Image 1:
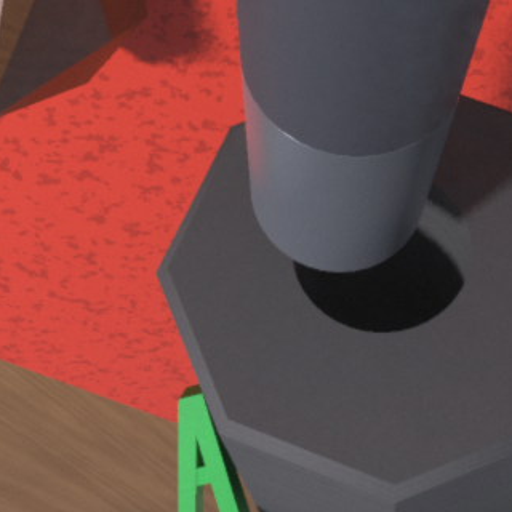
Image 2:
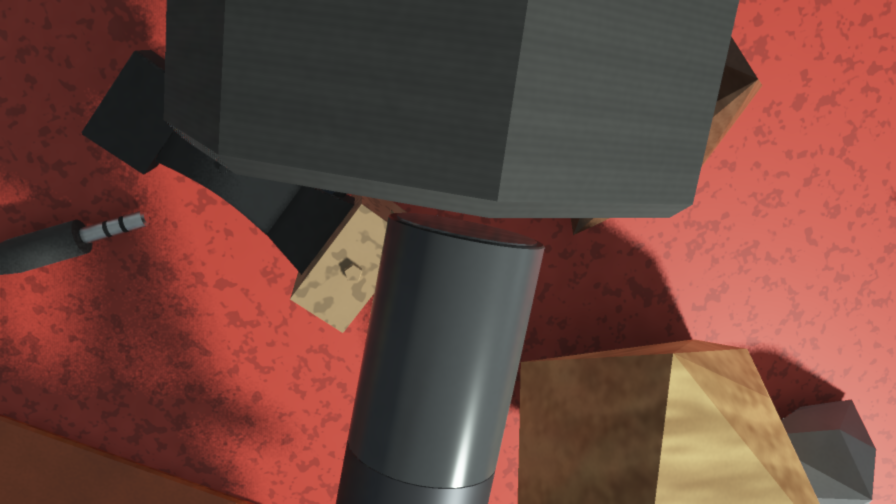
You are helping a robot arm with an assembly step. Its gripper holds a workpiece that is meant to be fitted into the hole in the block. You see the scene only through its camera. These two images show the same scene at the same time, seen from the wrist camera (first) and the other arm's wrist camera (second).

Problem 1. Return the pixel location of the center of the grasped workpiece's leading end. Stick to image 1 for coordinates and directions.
[338, 190]
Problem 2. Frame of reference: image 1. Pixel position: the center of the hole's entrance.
[381, 248]
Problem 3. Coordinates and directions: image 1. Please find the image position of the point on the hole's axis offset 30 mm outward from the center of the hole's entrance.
[383, 118]
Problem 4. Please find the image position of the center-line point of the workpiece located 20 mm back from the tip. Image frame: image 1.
[347, 111]
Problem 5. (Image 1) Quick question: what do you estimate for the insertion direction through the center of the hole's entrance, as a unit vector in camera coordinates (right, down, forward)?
[0.00, 0.30, 0.95]
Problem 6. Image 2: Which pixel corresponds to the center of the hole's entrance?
[440, 163]
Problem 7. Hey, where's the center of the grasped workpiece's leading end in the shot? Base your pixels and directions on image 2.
[467, 227]
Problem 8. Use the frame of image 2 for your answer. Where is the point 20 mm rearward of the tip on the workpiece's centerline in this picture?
[438, 370]
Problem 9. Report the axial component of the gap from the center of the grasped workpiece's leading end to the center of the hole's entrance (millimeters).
9 mm
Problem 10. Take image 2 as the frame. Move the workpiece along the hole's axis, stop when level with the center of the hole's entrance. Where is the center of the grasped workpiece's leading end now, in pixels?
[476, 163]
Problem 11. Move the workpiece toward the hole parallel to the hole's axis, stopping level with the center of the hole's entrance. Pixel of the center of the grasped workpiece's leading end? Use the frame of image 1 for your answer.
[340, 223]
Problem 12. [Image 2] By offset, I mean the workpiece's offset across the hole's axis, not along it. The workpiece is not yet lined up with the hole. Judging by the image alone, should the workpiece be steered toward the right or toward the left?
Toward the left
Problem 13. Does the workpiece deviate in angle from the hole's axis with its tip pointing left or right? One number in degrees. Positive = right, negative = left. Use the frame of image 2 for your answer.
3.4
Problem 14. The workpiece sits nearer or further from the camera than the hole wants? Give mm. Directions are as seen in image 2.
Further, 5 mm.
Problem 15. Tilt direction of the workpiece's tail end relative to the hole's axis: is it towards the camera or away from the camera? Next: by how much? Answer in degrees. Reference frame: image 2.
Towards, 6.2°
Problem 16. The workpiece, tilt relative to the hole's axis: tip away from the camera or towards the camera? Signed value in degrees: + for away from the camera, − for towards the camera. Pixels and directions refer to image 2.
6.2
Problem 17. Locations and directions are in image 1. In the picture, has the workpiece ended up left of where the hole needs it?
Yes
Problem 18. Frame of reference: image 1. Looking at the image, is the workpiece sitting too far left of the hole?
Yes
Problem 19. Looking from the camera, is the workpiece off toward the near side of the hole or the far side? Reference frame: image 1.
Far side
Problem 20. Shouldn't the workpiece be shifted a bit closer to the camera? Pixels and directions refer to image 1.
Yes
